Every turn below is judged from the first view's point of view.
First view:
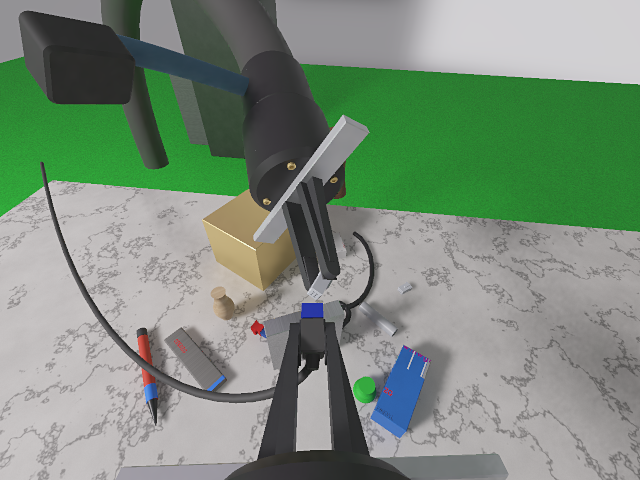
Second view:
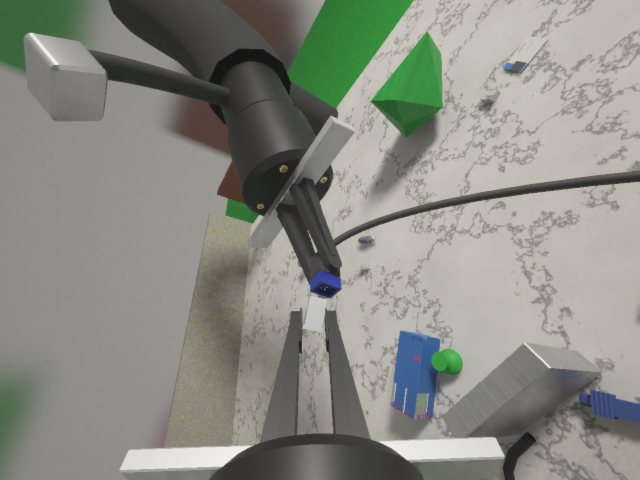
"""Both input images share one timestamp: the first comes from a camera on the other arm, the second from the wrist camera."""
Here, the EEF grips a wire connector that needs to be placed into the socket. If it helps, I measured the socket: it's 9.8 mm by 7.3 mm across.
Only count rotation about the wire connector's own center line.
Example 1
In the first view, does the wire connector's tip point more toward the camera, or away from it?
toward
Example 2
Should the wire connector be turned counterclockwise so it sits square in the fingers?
no
